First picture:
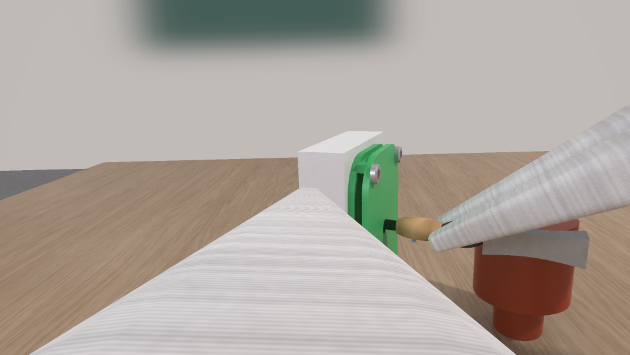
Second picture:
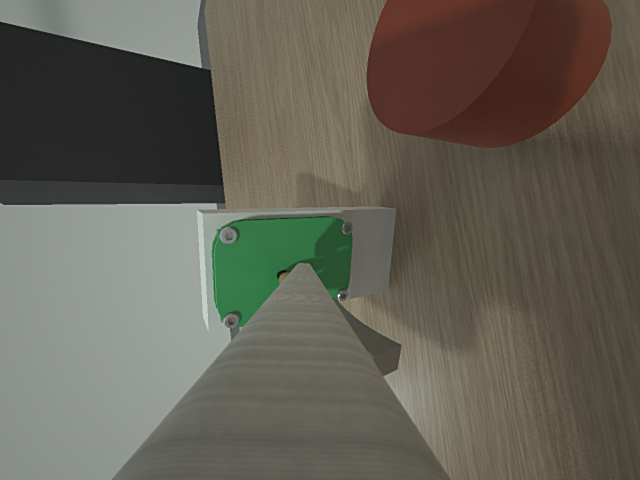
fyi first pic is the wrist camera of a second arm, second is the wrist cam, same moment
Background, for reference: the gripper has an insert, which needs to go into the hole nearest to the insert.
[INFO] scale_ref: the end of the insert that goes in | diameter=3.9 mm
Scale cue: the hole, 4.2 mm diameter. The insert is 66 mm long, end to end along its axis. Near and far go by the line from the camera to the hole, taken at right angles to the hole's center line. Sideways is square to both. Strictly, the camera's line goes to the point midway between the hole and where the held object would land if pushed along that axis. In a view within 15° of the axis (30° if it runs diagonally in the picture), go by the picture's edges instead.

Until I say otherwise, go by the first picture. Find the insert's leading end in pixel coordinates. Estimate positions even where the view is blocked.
x=384, y=224
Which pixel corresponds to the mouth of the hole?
x=384, y=228
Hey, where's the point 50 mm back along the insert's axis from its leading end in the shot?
x=529, y=242
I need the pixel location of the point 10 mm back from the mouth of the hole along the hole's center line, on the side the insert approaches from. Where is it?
x=410, y=231
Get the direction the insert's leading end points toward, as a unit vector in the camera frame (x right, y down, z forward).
[-0.91, -0.08, 0.41]
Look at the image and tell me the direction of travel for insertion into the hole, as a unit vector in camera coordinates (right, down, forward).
[-0.93, -0.05, 0.37]
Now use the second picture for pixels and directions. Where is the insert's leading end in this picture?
x=280, y=274
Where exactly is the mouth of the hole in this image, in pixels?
x=283, y=273
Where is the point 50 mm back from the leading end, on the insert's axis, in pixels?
x=347, y=330
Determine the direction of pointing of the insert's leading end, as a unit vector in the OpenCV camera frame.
[-0.51, -0.24, 0.82]
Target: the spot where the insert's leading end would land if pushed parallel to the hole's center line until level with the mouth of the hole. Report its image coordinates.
x=280, y=274
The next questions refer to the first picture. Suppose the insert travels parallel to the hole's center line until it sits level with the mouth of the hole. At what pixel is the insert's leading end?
x=384, y=224
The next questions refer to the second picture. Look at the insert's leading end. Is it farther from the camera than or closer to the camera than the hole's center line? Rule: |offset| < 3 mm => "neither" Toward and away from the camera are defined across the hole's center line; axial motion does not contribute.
neither
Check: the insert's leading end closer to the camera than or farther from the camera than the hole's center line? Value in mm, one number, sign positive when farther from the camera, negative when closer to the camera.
-1
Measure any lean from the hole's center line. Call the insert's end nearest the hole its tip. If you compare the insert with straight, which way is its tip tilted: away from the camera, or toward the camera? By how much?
Toward the camera, 2 degrees
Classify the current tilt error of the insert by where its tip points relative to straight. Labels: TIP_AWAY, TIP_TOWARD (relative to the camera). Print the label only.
TIP_TOWARD
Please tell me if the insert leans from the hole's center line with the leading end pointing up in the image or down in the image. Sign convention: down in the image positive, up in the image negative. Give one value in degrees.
-1
